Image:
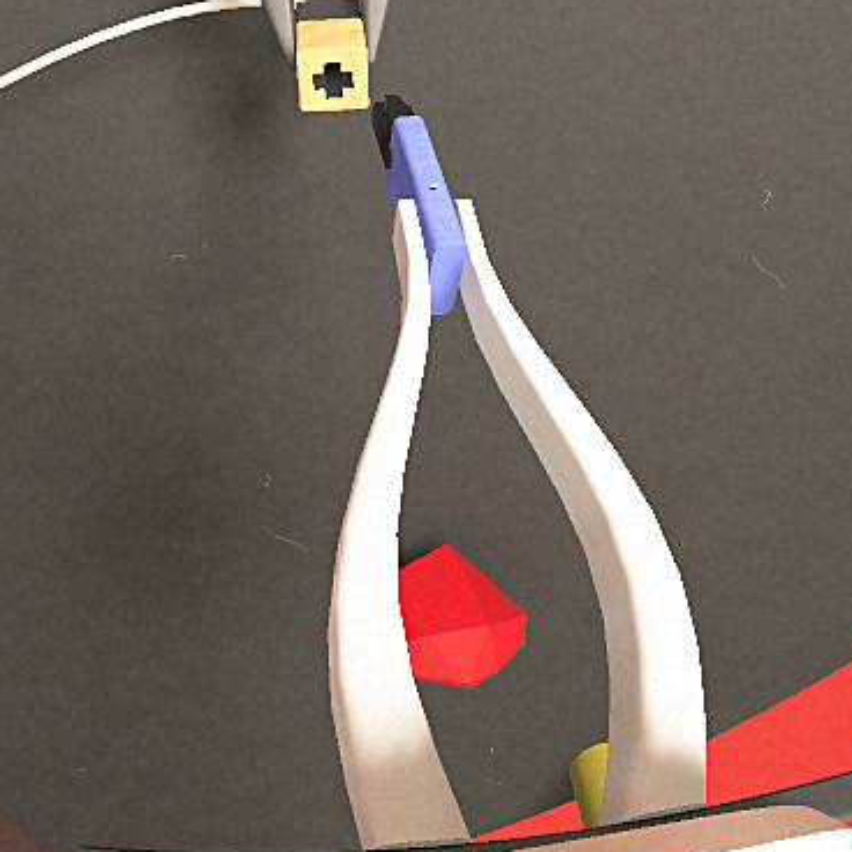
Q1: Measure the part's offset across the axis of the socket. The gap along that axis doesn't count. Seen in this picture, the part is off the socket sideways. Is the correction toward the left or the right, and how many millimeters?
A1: Toward the left, 12 mm
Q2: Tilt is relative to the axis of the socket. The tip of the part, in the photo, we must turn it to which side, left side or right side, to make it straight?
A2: right
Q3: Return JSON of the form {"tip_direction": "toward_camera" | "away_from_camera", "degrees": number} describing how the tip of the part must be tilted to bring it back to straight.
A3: {"tip_direction": "away_from_camera", "degrees": 11.6}
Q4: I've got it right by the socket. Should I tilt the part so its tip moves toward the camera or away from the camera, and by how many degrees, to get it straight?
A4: Tip away from the camera, 11.6°
